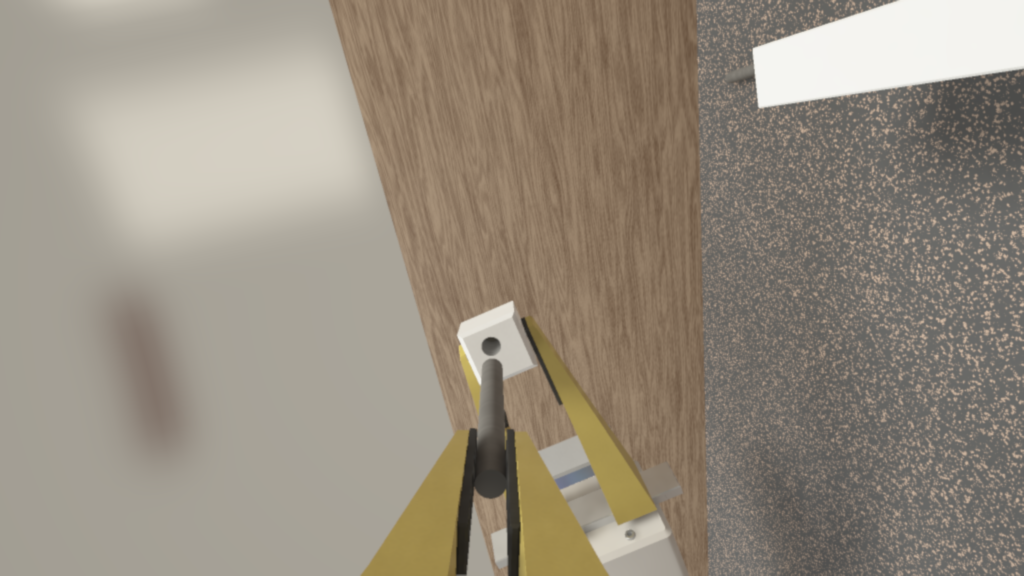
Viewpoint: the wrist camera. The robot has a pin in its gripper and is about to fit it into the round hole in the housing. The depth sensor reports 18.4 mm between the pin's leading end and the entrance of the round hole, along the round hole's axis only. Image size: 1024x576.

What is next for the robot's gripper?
Tilt the pin's tail end 4 deg toward the top of the picture, pivoting on its leading end. Move the pin 0.6 mm left and 2.9 mm toward the top of the picture. Then slide it straight in.
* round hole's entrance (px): x=491, y=346
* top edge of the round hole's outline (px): x=491, y=336
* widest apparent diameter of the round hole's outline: 20 px
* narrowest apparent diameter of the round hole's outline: 19 px
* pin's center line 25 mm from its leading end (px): x=491, y=398
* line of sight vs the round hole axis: 14 deg
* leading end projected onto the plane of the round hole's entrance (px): x=492, y=354
